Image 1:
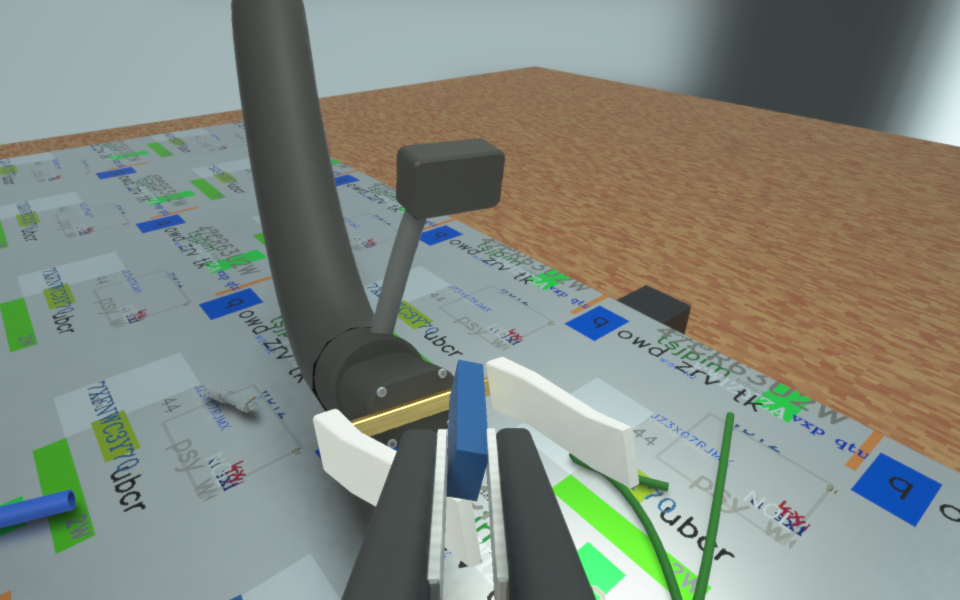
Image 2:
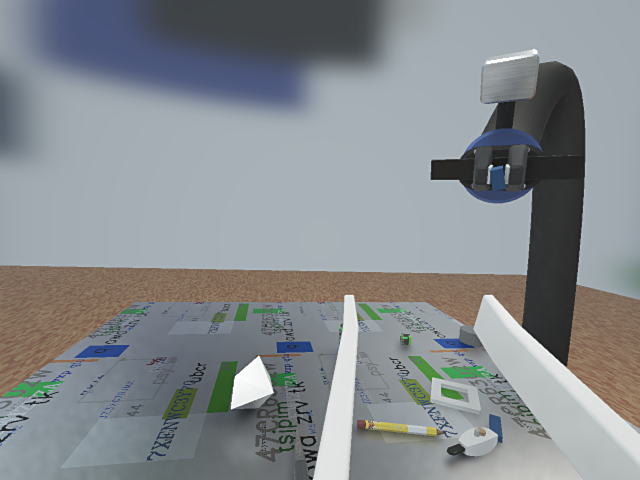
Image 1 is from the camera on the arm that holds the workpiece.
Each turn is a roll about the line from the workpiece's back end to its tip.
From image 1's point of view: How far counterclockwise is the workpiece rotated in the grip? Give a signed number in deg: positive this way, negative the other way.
-13
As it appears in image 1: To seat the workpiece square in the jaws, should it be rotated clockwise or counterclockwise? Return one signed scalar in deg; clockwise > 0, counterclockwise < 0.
-13
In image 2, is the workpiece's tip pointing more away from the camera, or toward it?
Toward
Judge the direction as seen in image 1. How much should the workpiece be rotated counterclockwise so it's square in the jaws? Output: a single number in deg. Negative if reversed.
13
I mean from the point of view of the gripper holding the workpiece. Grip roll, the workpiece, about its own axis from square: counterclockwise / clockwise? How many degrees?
13° clockwise
